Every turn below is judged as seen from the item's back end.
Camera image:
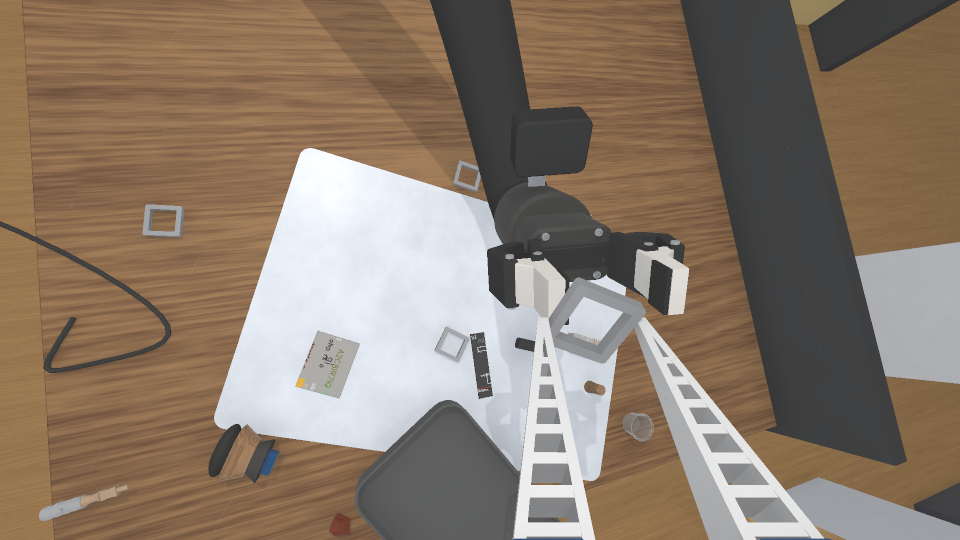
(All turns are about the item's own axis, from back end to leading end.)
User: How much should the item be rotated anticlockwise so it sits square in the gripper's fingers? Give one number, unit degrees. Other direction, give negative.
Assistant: 24
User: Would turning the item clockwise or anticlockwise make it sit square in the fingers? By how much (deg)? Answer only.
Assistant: 24° anticlockwise
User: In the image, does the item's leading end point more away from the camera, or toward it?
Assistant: Away
